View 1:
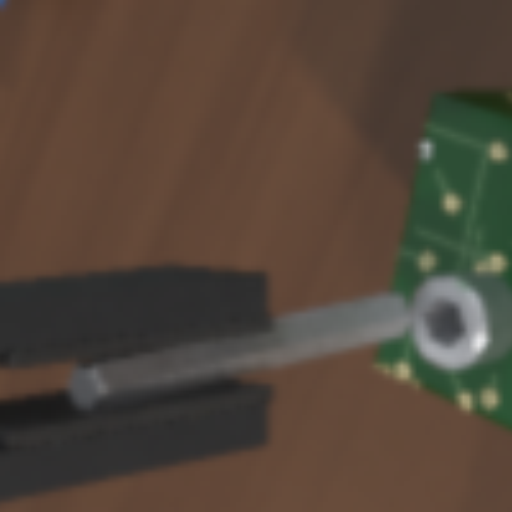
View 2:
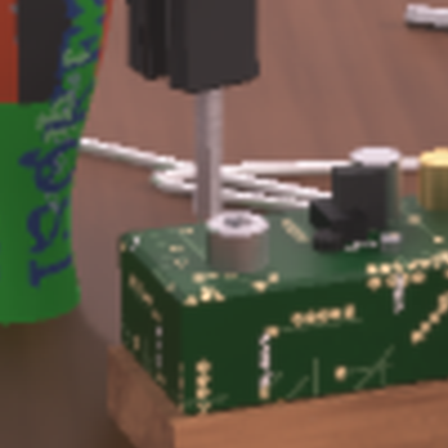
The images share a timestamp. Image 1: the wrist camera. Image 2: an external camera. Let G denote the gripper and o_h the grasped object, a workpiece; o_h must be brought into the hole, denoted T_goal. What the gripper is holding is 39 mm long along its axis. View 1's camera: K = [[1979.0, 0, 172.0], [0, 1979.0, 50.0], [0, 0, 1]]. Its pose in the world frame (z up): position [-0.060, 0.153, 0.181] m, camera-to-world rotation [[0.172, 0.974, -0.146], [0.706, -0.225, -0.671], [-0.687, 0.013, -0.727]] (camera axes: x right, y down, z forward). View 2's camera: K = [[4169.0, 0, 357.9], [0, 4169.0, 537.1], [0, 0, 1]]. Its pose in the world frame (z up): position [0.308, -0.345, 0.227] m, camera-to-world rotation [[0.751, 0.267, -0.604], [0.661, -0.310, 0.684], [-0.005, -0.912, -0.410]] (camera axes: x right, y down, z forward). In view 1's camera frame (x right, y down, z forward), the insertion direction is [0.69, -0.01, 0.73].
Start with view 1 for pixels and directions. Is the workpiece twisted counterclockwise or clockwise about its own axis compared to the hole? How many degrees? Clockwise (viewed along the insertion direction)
Can't tell exactly from this view: probably between 9° counterclockwise and 42° counterclockwise. I'd look again from closer, or from another side.
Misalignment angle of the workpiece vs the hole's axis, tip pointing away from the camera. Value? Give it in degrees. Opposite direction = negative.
-1
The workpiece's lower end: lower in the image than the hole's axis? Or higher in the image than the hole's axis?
higher
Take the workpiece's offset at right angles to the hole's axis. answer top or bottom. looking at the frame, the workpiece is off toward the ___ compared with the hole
top
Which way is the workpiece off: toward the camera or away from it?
Away from the camera, 3.8 mm.
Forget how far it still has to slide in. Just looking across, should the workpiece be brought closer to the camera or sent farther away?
closer
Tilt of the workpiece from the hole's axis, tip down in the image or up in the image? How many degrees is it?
up, 2°
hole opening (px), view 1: (444, 322)
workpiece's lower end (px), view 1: (395, 313)
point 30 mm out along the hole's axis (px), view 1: (222, 365)
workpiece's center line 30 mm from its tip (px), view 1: (165, 368)
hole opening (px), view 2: (237, 222)
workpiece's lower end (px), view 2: (209, 213)
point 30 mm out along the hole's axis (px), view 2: (233, 8)
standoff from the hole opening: 1.9 mm
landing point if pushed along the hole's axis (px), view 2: (209, 226)
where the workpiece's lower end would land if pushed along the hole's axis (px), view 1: (407, 311)
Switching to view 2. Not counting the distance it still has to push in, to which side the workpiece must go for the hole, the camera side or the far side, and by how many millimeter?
To the far side, 1.7 mm.
